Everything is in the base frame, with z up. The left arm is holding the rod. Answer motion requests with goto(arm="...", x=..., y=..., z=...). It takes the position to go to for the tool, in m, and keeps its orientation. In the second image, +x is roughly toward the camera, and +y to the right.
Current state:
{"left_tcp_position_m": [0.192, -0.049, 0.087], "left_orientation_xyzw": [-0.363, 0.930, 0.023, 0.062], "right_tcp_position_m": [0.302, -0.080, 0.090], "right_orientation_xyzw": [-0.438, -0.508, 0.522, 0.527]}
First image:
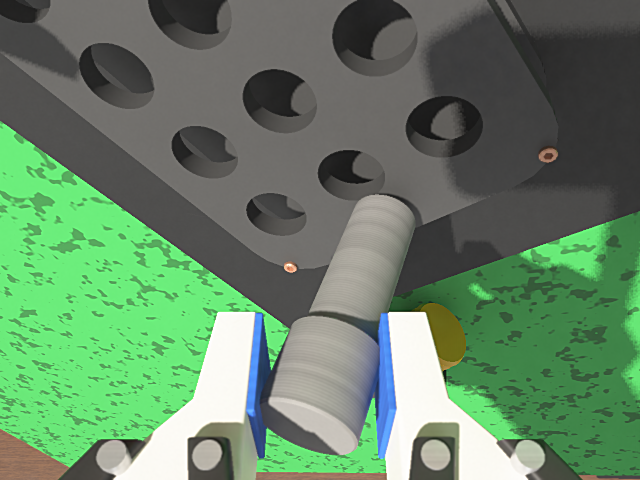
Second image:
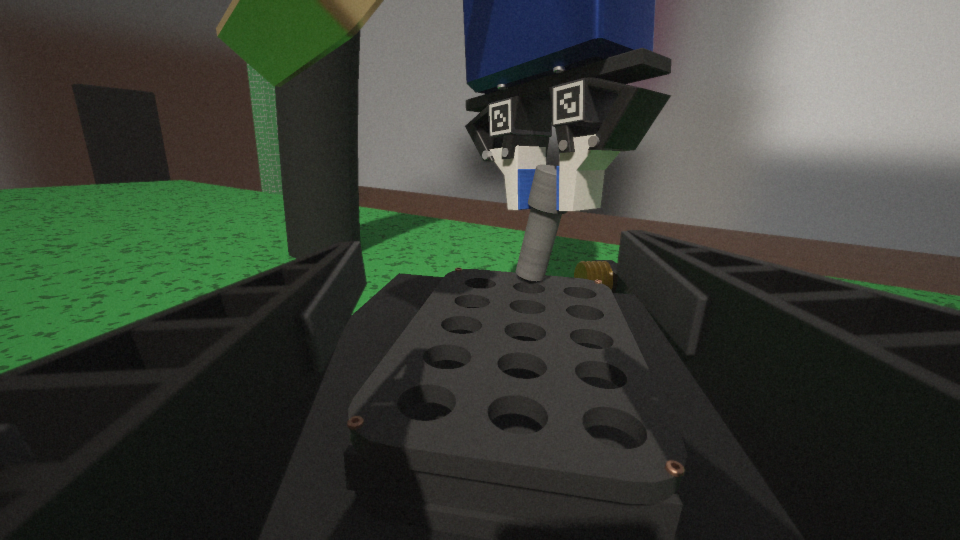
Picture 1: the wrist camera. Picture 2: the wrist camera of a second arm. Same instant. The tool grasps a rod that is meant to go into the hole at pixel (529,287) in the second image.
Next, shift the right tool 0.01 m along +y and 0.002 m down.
goto(arm="right", x=0.302, y=-0.070, z=0.088)
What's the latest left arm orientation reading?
[-0.363, 0.930, 0.023, 0.062]
